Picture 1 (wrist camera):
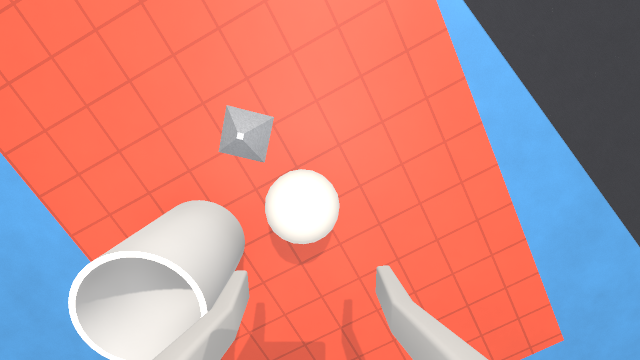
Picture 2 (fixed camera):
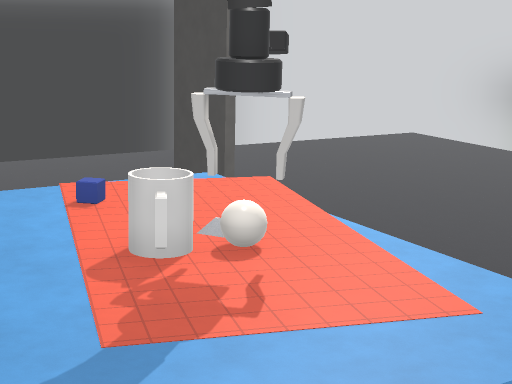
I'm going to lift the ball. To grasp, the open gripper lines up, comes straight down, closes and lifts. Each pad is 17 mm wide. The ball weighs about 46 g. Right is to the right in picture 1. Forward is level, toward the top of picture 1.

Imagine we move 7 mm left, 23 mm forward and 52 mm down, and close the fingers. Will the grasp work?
Yes.

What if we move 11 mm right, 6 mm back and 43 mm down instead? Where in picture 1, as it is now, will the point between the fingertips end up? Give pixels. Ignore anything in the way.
(327, 253)

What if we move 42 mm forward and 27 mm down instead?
(311, 192)

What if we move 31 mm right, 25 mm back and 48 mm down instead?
(354, 272)
